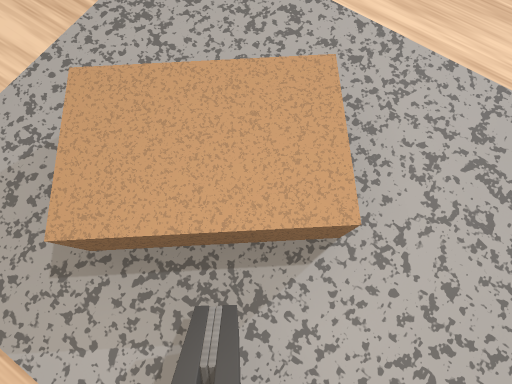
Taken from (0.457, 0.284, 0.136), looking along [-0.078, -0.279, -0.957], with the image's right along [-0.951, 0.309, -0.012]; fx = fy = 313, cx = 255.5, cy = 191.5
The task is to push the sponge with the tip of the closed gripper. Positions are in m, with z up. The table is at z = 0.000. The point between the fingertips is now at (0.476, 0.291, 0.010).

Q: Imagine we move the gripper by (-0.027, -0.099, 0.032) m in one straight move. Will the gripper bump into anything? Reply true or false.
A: true
